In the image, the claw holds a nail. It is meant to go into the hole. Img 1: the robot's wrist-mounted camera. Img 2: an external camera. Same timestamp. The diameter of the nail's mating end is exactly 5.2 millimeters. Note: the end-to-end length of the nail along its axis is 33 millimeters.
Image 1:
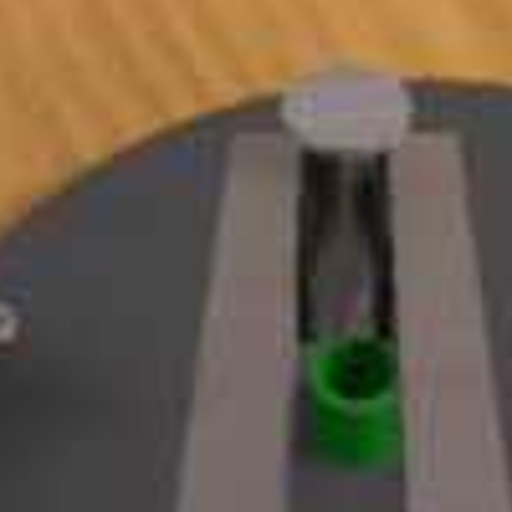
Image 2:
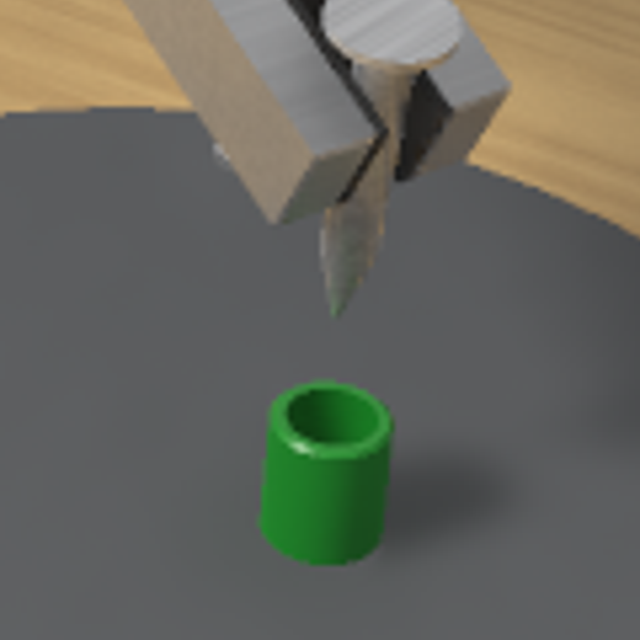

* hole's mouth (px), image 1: x=357, y=369
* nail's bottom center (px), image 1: x=340, y=347
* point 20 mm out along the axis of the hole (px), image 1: x=360, y=257
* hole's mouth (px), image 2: x=332, y=416
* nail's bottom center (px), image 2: x=336, y=314
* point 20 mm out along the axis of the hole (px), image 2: x=351, y=229
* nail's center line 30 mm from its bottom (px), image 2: x=387, y=47
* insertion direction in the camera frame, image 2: [0.00, 0.86, 0.50]
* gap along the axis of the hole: 8.5 mm
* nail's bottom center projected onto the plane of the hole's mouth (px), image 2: x=328, y=393
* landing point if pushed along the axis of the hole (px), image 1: x=340, y=391
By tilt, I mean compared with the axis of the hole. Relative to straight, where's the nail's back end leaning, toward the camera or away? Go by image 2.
It's leaning toward the camera.
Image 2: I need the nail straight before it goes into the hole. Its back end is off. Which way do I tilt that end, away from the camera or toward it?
Away from the camera.
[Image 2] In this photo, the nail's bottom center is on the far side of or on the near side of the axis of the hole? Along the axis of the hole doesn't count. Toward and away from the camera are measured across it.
far side
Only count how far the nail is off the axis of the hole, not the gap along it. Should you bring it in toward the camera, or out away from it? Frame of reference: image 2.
In toward the camera
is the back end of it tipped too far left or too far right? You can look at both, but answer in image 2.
right
